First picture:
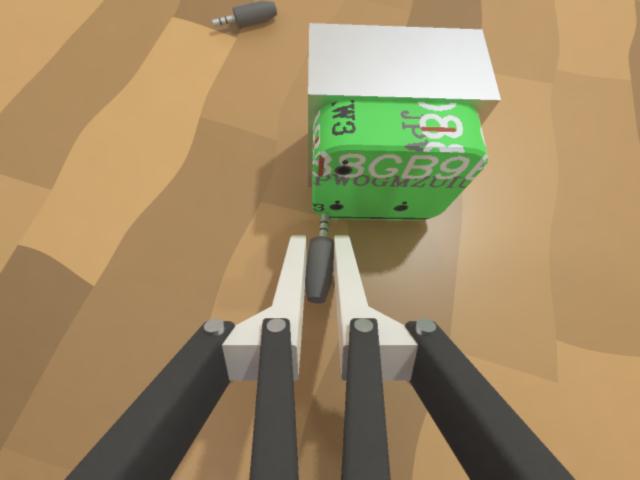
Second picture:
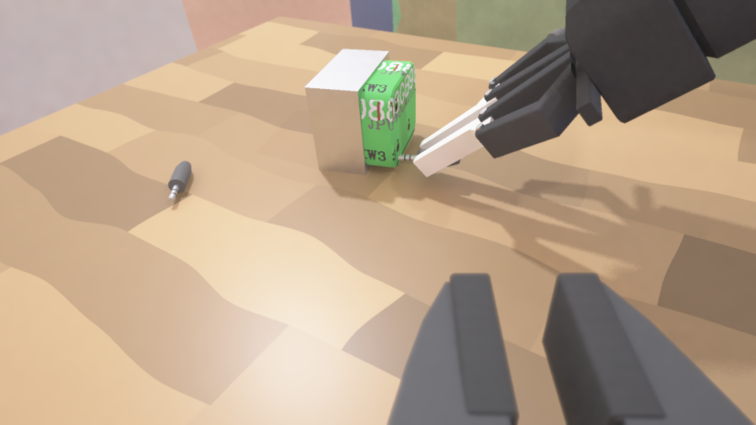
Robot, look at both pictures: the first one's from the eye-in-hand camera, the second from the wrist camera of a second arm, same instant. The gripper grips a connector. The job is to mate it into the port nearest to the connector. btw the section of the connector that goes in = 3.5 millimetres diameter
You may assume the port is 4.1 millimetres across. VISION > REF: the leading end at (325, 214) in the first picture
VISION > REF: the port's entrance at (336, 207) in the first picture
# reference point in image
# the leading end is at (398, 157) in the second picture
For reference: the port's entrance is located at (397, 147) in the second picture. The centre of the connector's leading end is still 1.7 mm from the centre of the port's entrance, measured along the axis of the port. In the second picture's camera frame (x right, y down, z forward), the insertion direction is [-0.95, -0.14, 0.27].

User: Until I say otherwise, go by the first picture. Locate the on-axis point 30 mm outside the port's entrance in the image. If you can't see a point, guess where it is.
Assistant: (338, 277)
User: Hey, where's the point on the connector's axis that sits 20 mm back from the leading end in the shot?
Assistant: (320, 256)
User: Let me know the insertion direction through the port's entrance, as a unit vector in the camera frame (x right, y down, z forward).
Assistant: [0.00, -0.93, 0.36]
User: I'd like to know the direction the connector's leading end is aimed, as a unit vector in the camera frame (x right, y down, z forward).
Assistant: [0.10, -0.85, 0.52]
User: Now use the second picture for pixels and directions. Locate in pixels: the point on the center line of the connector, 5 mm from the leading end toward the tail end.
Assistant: (406, 157)
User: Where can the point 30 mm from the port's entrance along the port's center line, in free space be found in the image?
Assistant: (445, 152)
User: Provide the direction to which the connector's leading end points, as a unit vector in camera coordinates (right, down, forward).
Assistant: [-0.89, -0.06, 0.45]
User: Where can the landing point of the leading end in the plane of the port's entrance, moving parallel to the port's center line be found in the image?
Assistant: (396, 157)
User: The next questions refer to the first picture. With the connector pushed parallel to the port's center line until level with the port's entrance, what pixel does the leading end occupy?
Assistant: (325, 211)
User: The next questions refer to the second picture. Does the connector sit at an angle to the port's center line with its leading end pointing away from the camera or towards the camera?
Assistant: away
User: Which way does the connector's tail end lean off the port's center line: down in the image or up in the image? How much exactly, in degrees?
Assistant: up, 5°
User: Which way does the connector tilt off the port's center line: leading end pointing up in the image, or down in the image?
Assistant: down
